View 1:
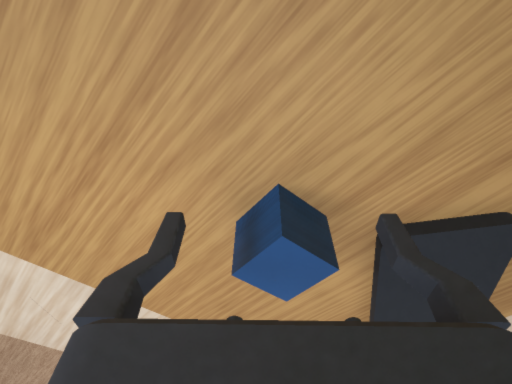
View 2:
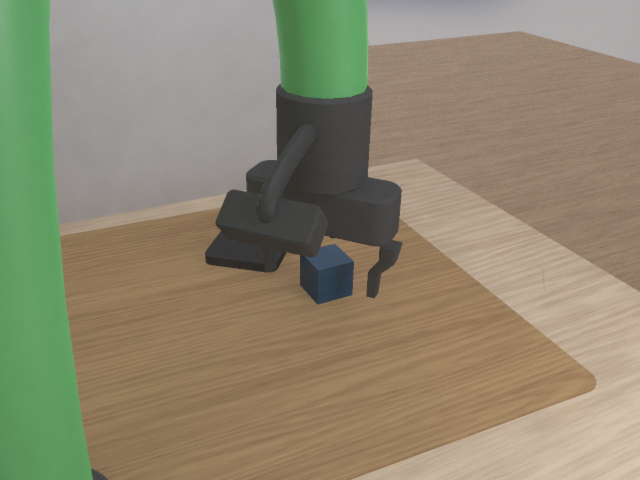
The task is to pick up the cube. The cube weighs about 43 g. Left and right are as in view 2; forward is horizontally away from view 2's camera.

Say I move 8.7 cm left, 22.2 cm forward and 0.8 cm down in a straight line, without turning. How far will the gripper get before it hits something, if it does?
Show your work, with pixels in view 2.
Path of the gripper's tip: (320, 281) to (247, 186)
Height above the table: 2.2 cm to 1.4 cm
After 3.1 cm, a finger hits the cube at (353, 276).
Answer: About 3.1 cm
